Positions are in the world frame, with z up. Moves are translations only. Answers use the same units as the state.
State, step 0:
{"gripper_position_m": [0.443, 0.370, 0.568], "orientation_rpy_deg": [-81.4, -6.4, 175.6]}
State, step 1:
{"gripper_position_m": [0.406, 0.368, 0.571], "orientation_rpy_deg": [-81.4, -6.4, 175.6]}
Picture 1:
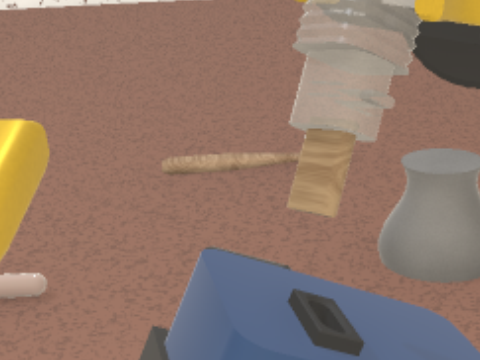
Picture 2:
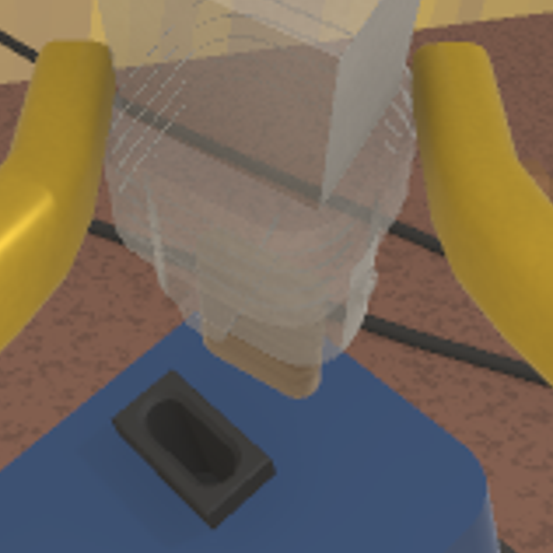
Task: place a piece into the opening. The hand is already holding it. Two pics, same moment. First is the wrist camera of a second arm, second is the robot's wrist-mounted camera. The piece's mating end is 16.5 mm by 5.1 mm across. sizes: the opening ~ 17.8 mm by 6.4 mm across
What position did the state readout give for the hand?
[0.406, 0.368, 0.571]
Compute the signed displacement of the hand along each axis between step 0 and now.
[-0.037, -0.002, 0.003]
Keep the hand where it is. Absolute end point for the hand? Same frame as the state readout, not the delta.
[0.406, 0.368, 0.571]
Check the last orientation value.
[-81.4, -6.4, 175.6]
